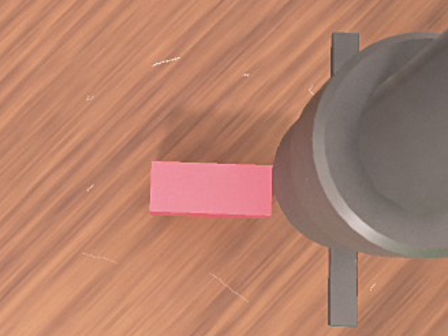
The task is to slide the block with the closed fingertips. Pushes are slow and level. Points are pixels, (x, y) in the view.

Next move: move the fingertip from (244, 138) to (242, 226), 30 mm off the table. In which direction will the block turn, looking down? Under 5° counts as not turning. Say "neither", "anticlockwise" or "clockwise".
clockwise

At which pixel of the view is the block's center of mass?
(208, 191)
